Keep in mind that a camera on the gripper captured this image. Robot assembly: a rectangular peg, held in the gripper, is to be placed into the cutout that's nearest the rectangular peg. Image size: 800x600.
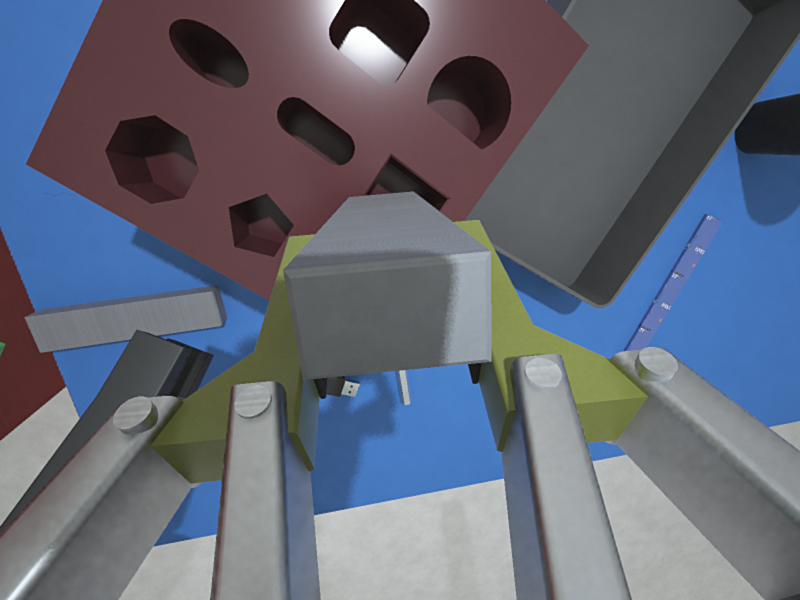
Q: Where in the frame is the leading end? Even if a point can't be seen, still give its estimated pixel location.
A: (383, 213)
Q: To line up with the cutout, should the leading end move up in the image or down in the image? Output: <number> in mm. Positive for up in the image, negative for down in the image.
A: +5.7
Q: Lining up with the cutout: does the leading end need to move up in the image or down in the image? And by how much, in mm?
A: Up, 5.7 mm
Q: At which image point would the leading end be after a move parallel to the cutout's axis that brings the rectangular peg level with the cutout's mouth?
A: (382, 212)
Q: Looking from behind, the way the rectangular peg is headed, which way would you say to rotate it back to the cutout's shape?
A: Clockwise.
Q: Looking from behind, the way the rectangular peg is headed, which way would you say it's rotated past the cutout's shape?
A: Counterclockwise.
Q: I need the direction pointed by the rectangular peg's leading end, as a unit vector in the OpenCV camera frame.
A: [-0.05, -0.32, 0.95]
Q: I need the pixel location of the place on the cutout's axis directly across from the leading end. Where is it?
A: (408, 198)
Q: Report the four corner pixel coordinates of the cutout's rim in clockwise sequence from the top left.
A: (391, 156), (448, 199), (422, 236), (365, 196)
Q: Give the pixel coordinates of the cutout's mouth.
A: (407, 197)
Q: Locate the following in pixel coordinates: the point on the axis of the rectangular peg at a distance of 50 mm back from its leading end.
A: (385, 234)
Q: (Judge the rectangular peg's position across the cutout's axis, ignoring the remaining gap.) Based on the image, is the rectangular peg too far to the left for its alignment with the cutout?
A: Yes
